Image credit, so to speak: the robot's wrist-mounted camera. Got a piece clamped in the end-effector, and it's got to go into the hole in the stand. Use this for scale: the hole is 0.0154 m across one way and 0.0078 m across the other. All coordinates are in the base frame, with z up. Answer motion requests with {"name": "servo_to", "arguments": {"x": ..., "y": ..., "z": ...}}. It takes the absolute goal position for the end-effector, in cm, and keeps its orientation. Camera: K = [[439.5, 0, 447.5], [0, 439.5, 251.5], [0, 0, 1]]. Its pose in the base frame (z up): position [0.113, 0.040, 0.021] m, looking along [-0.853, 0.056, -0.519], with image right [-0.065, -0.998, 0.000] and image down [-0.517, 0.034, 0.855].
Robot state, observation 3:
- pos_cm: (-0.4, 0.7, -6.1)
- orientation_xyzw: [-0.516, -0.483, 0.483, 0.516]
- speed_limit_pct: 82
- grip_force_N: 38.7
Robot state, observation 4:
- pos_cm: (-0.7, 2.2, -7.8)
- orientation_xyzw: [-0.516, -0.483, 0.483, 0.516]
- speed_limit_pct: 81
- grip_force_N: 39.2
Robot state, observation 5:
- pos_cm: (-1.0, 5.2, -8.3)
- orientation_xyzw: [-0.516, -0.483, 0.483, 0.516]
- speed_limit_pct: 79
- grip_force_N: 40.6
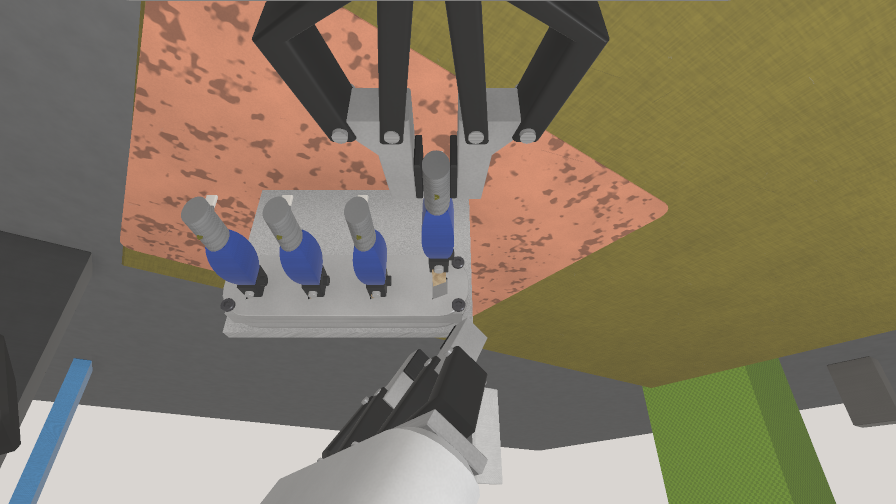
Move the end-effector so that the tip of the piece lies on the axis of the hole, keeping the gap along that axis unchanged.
{"name": "servo_to", "arguments": {"x": -1.0, "y": 5.2, "z": -8.3}}

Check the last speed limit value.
79%

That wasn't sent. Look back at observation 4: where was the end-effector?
(-0.7, 2.2, -7.8)
